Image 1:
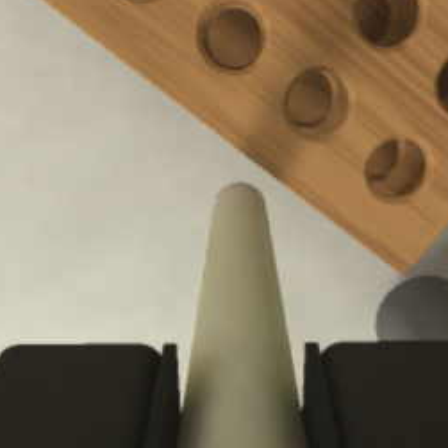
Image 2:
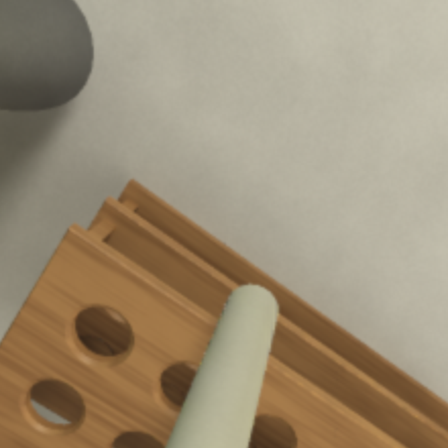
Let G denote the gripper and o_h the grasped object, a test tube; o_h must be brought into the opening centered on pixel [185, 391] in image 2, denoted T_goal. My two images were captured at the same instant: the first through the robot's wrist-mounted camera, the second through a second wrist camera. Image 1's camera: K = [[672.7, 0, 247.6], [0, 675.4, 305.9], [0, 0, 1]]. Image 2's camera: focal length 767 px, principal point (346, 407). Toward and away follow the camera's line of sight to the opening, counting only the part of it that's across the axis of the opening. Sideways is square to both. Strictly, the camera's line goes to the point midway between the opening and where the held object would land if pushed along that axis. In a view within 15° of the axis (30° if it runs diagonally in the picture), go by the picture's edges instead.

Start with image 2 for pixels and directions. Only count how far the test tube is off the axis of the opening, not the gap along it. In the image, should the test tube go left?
Yes

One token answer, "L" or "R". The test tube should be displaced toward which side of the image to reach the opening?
L

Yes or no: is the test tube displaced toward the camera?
Yes

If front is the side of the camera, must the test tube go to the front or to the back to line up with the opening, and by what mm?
To the back, 23.6 mm.
